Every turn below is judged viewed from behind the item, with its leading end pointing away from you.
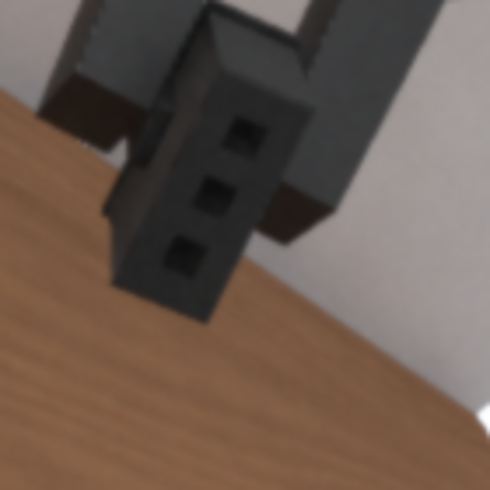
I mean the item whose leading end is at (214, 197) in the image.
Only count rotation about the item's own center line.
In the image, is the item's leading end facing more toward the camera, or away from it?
Toward

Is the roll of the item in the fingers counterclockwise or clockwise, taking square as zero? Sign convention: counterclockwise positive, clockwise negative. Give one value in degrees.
-4
